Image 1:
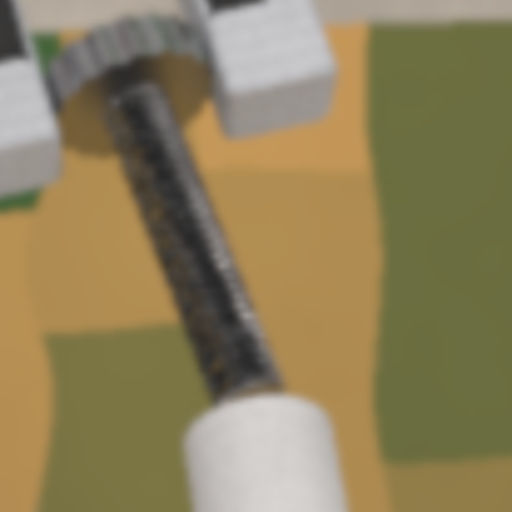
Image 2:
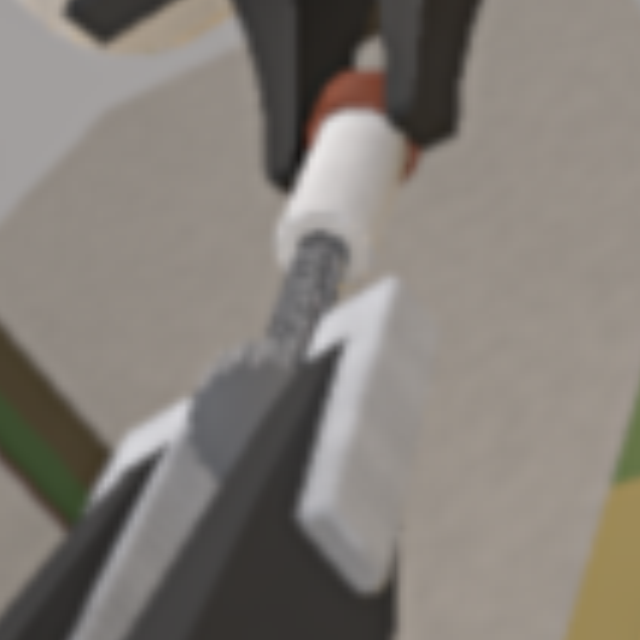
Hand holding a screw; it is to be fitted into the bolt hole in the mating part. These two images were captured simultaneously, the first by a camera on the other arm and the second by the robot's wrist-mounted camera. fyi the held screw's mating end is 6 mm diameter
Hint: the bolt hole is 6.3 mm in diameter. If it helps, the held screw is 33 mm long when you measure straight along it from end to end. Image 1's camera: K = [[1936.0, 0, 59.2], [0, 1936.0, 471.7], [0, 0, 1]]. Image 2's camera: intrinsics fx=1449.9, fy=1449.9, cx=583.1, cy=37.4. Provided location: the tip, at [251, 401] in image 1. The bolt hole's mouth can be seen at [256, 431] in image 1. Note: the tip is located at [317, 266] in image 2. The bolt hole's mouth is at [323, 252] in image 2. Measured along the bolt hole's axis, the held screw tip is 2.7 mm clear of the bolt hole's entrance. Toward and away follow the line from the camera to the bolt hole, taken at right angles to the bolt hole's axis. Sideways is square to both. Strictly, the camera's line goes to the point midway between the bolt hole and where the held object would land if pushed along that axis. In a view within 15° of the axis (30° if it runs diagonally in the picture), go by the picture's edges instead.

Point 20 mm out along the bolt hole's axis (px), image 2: [277, 375]
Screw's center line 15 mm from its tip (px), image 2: [296, 333]
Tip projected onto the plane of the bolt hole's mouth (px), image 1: [256, 431]
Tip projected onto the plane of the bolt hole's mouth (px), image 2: [323, 251]
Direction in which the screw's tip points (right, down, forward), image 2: [-0.03, -0.30, 0.95]
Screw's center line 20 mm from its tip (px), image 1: [168, 191]
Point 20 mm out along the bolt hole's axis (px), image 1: [222, 223]
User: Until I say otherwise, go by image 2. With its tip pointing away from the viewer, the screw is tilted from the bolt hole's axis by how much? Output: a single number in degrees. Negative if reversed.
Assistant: 14
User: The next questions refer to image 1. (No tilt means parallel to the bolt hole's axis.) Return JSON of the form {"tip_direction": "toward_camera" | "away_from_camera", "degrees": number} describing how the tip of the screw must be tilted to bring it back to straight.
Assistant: {"tip_direction": "toward_camera", "degrees": 8}
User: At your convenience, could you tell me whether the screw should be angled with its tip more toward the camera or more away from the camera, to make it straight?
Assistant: Toward
